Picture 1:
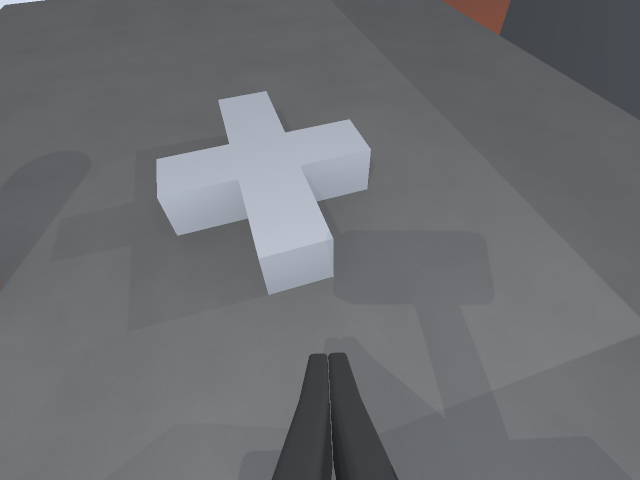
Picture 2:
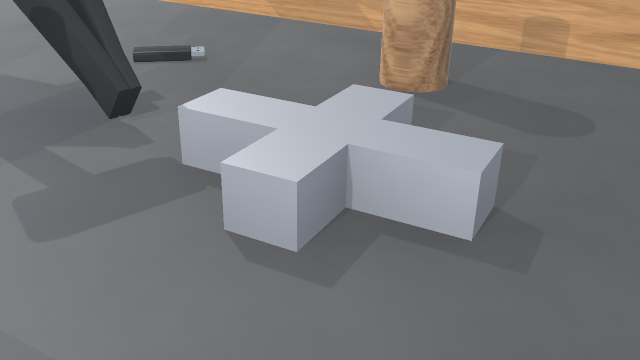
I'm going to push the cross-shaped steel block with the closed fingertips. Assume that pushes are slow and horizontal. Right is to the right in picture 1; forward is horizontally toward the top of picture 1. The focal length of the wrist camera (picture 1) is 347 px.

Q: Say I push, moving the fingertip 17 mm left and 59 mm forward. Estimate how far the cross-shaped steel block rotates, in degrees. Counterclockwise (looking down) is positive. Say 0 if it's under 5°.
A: 0

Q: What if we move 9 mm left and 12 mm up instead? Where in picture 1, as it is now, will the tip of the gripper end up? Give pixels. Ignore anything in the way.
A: (299, 373)
